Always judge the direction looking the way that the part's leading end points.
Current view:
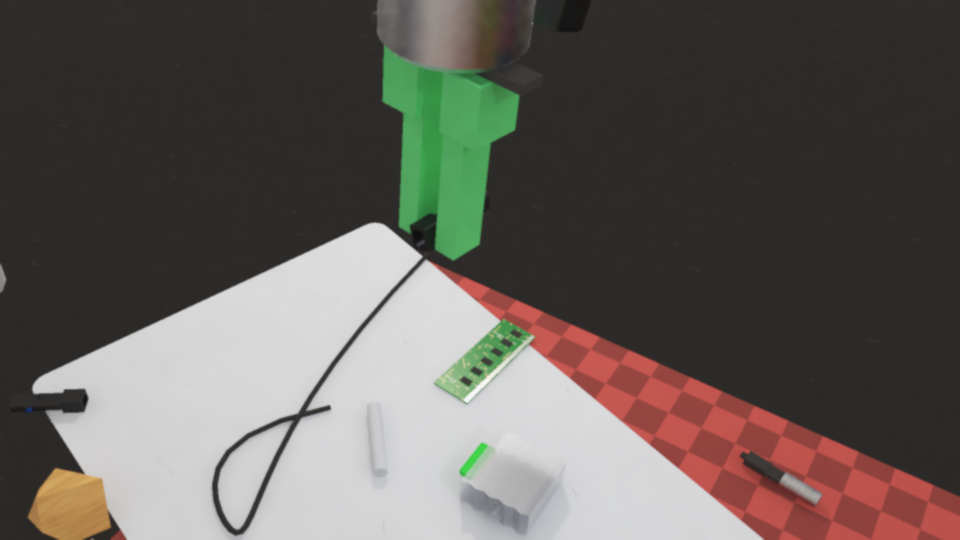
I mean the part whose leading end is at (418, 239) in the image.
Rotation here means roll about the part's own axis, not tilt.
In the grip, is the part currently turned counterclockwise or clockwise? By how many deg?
Clockwise, 14°
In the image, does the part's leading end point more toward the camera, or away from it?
Toward
